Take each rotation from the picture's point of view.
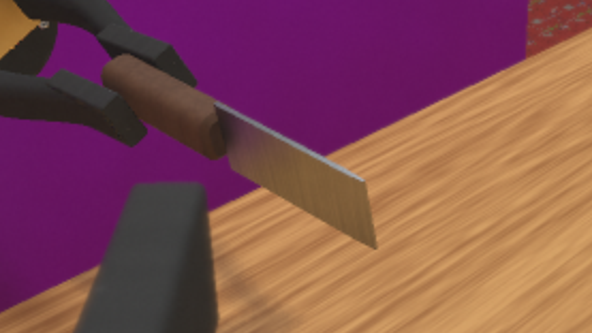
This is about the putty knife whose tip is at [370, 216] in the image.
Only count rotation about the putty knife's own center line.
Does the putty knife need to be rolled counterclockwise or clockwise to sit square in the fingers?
Counterclockwise
